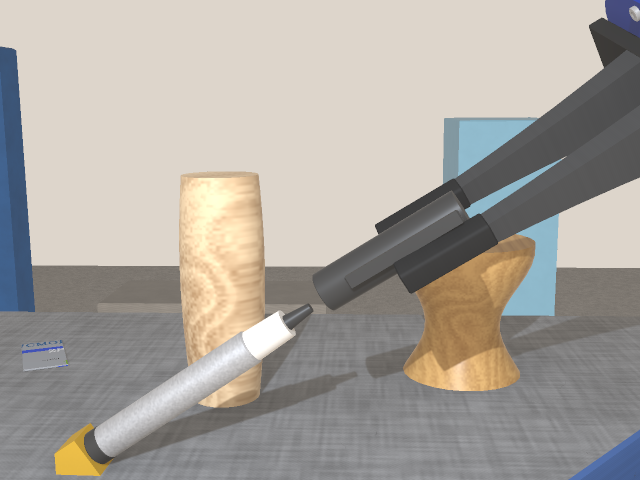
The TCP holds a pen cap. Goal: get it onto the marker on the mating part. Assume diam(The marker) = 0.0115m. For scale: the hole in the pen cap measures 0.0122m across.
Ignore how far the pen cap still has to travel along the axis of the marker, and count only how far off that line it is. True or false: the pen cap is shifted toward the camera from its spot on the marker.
True
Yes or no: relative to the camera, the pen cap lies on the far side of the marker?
No
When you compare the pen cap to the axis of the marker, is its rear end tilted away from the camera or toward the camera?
toward
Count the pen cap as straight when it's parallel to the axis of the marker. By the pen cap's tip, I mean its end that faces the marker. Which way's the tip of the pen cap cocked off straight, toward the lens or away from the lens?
Away
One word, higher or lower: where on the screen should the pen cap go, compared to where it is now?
lower
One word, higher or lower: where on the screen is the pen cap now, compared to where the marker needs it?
higher
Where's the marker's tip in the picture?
[310, 307]
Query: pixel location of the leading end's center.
[323, 292]
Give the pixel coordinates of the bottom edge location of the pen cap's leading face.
[334, 310]
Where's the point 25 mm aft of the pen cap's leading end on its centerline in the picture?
[385, 255]
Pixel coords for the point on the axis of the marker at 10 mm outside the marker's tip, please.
[334, 291]
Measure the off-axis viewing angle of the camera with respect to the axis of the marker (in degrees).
77
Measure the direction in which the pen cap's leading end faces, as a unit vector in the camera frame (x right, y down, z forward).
[-0.83, 0.51, 0.24]
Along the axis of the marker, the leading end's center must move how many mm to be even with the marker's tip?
7.2 mm
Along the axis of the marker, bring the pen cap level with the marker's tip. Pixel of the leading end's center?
[306, 303]
